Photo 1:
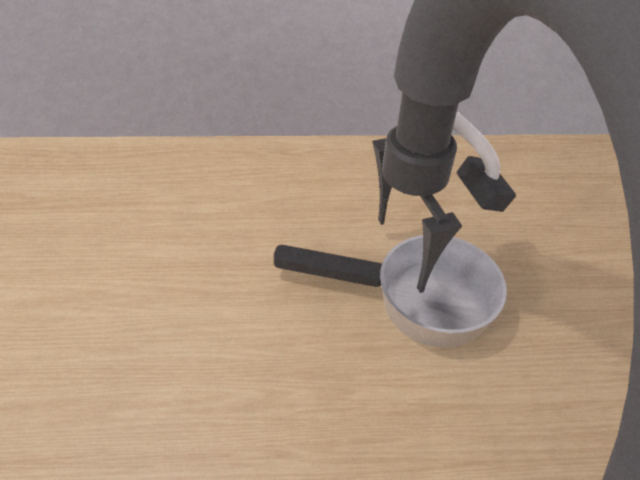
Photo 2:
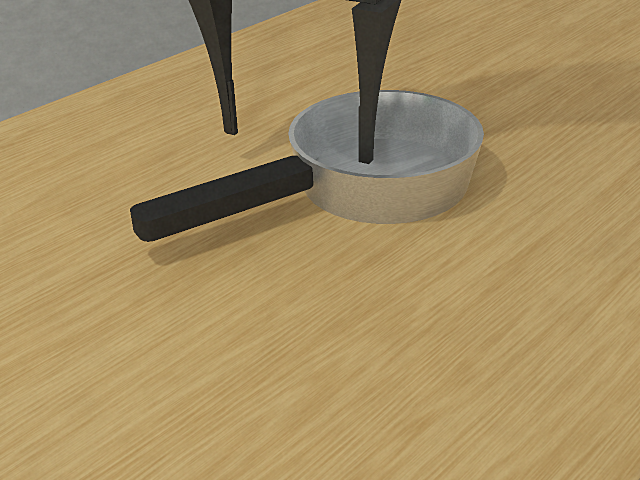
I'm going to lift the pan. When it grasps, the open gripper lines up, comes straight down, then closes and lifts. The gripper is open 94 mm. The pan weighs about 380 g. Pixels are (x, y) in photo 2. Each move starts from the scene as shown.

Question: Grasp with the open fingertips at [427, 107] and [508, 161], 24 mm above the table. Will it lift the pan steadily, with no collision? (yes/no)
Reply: no

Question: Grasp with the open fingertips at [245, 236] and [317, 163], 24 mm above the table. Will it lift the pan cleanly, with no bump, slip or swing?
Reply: No
